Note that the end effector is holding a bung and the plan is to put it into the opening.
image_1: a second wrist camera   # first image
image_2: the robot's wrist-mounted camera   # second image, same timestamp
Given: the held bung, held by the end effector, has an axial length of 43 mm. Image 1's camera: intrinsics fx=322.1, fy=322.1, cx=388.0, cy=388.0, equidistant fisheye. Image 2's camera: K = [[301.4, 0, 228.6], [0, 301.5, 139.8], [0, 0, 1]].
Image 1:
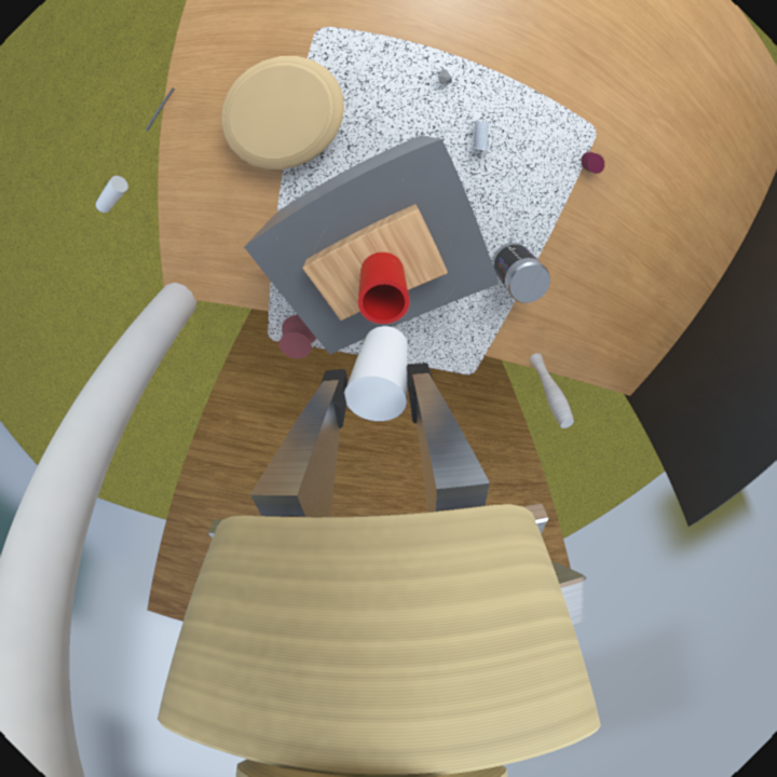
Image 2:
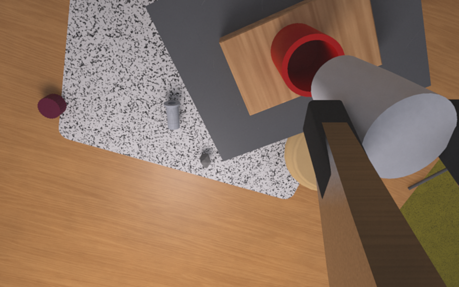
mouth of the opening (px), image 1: x=383, y=302
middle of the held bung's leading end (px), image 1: x=386, y=344
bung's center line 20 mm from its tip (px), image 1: x=381, y=367
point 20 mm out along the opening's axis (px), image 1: x=384, y=319
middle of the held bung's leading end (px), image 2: x=339, y=84
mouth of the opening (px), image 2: x=313, y=66
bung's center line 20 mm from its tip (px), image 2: x=365, y=105
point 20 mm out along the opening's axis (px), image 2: x=324, y=77
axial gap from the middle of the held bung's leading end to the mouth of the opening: 40.4 mm
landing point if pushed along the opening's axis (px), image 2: x=313, y=61
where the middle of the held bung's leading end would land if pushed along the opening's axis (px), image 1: x=384, y=306
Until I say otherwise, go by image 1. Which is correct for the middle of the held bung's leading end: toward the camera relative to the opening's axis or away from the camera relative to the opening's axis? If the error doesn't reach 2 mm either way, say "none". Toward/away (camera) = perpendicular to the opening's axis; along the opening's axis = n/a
away
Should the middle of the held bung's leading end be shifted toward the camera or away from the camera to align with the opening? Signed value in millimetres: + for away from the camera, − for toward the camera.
-2.8
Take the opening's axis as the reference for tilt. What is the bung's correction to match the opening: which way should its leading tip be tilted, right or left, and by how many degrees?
Left, 8 degrees
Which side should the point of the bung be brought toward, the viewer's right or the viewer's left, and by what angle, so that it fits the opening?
The viewer's left, 8°
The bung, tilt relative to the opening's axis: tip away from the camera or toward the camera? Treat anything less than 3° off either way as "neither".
away
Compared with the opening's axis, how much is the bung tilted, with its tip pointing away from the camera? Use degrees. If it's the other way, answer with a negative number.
4
